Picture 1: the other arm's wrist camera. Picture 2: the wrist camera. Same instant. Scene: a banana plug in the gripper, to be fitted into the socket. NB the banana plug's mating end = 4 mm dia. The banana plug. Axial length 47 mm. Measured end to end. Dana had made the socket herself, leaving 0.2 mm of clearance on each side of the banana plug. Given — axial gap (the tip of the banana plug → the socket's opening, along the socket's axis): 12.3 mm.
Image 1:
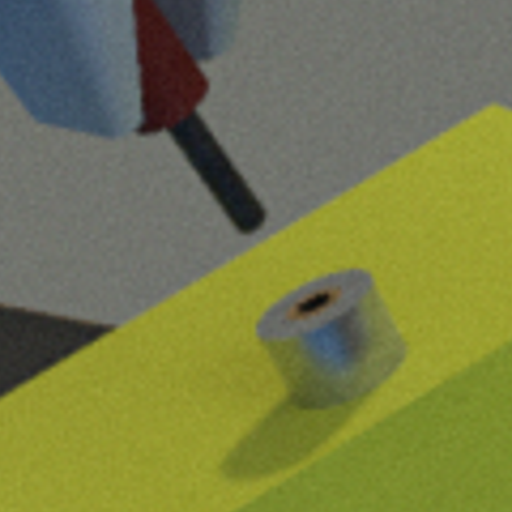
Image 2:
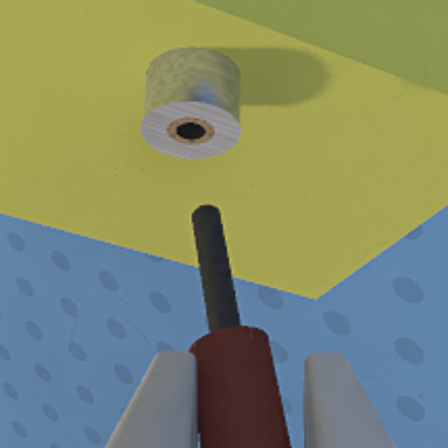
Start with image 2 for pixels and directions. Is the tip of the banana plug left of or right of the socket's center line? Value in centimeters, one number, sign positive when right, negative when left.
0.25

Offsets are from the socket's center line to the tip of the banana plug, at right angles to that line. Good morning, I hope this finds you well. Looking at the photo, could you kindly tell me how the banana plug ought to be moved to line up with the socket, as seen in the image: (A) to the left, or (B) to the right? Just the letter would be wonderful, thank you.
A

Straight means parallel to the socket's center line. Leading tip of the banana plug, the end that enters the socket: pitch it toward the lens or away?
Toward the lens

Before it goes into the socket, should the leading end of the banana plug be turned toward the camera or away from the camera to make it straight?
toward

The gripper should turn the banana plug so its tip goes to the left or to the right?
So the tip goes to the right.

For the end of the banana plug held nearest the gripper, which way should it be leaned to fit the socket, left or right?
left
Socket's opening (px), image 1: [314, 304]
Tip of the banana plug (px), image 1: [254, 225]
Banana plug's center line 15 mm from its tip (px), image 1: [185, 125]
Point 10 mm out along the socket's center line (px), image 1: [276, 230]
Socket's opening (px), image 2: [190, 131]
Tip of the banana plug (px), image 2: [204, 210]
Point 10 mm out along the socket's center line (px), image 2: [187, 194]
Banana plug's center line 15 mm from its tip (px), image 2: [224, 321]
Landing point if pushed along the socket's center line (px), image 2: [207, 131]
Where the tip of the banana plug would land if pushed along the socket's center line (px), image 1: [301, 316]
